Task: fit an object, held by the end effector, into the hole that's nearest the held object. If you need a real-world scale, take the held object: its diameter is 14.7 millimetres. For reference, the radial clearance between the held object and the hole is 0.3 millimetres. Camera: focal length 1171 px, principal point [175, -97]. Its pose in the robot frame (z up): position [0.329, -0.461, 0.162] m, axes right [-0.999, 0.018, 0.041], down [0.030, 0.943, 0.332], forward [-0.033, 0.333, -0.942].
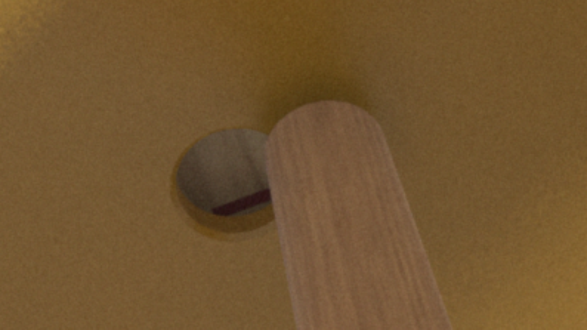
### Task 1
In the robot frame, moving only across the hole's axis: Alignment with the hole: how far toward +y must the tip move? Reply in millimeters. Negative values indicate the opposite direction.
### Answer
+6.4

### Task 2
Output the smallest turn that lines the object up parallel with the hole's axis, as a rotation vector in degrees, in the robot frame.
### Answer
[5, 0, 0]

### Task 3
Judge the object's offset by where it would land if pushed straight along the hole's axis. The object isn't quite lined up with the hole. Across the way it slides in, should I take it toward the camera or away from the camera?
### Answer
away

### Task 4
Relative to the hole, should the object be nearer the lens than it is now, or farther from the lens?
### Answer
Farther

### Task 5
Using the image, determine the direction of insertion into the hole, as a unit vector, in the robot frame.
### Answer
[0.00, 0.00, -1.00]

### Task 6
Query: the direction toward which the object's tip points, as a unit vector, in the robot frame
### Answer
[0.01, -0.09, -1.00]
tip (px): [324, 151]
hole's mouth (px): [236, 185]
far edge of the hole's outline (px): [248, 235]
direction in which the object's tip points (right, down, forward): [-0.05, -0.42, 0.91]
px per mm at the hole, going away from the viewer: 6.9
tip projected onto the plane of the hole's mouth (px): [320, 137]
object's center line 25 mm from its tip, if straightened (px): [364, 283]
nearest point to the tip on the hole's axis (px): [238, 200]
